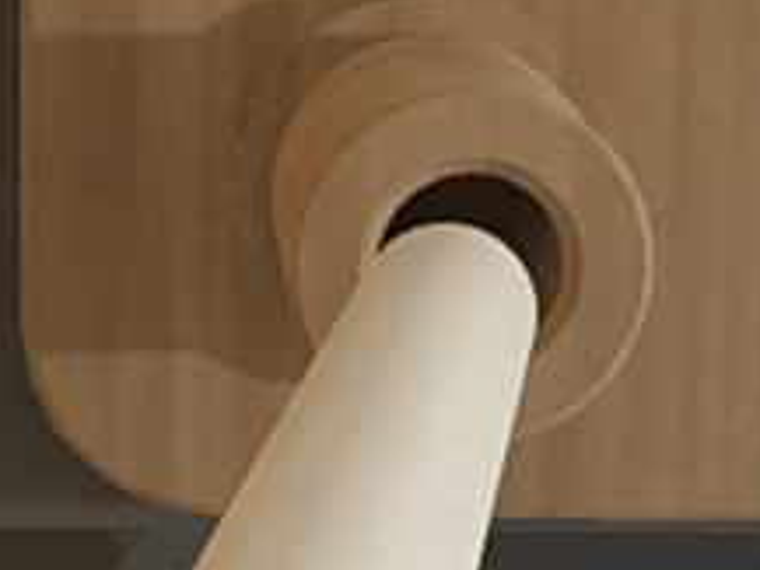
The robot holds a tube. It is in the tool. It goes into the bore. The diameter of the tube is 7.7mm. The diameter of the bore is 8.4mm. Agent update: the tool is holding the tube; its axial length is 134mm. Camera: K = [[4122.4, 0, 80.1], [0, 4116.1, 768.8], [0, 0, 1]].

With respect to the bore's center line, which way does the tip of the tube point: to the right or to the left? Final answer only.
Right
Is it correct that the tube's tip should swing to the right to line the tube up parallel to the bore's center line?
No
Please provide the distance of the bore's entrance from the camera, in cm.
18.6 cm
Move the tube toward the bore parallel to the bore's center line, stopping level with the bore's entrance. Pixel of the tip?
(431, 284)
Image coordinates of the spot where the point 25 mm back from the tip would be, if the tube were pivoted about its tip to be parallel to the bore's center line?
(491, 414)
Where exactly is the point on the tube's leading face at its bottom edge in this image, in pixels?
(443, 403)
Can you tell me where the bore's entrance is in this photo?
(471, 268)
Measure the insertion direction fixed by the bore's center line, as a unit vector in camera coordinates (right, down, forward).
[0.02, -0.25, 0.97]
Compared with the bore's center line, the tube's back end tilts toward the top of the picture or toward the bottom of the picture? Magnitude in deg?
0°
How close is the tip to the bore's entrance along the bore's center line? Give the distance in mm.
Unclear when looking along the axis: about 2 to 22 mm. A look from the side would help.
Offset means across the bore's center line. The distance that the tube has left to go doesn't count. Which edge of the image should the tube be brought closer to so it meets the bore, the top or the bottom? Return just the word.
top
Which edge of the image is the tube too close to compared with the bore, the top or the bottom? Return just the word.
bottom
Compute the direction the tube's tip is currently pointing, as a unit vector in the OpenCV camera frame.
[0.14, -0.24, 0.96]
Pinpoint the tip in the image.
(445, 314)
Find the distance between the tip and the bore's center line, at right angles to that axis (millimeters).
1.9
